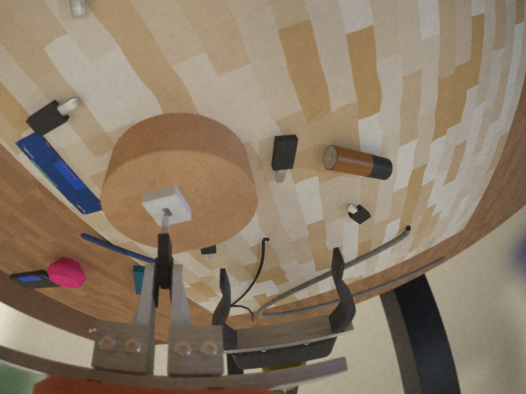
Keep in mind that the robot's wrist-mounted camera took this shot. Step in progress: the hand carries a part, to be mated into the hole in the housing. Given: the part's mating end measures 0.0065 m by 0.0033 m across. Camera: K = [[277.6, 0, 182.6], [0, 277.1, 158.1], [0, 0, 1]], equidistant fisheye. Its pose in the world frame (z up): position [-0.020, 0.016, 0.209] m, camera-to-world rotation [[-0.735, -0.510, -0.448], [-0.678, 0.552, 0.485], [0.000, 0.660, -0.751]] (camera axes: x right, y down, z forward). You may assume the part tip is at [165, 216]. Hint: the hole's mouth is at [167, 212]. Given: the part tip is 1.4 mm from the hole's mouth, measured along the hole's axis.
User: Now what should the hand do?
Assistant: Swing the part's rear end 4° closer to the camera, pivoting on its leading end. Roll it 17° counterclockwise, as seen from its rear end. Move the part 0.6 mm right and 1.4 mm closer to the camera. Then slide it straight in.
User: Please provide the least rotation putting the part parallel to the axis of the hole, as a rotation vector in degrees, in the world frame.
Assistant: [2, 4, 0]
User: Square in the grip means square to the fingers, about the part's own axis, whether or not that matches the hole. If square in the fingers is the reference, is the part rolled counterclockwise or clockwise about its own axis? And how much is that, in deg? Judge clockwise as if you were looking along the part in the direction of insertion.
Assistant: Unclear from this view: probably between 14° clockwise and 14° counterclockwise. A closer look or another angle would help.
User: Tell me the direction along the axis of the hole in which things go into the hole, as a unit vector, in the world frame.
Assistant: [0.00, 0.00, -1.00]
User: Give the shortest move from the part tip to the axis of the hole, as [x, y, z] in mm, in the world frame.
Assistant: [0.5, -1.5, 0.0]
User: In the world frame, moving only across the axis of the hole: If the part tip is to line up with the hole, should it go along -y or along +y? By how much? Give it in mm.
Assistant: -y, 1.5 mm
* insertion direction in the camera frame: [0.00, -0.66, 0.75]
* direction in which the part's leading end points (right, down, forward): [-0.02, -0.72, 0.70]
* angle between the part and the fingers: 7°
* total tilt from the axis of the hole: 5°
